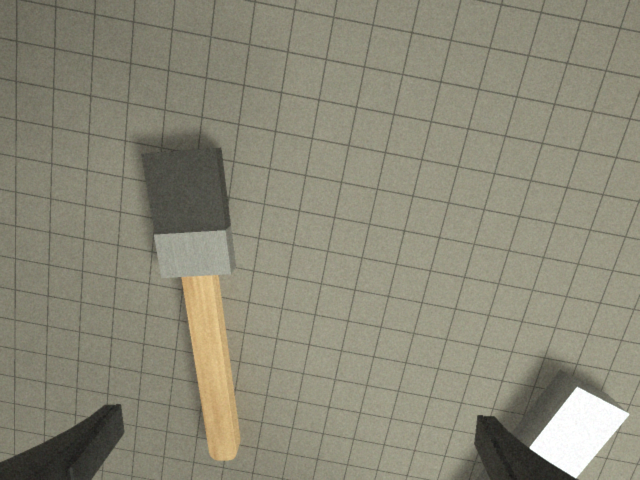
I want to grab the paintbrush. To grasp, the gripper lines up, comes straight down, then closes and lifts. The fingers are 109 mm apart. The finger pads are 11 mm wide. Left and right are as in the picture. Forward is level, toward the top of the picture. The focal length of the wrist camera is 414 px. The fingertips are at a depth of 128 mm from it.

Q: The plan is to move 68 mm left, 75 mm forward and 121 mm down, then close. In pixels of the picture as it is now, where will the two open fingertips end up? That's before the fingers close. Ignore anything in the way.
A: [95, 156] and [290, 158]

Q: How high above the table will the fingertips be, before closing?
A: 6 mm

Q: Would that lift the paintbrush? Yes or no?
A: Yes

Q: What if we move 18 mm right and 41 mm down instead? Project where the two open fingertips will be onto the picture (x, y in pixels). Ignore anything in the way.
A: [215, 353] and [486, 360]

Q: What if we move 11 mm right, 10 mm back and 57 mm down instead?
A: [212, 354] and [455, 360]

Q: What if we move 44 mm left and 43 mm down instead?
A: [70, 347] and [331, 354]
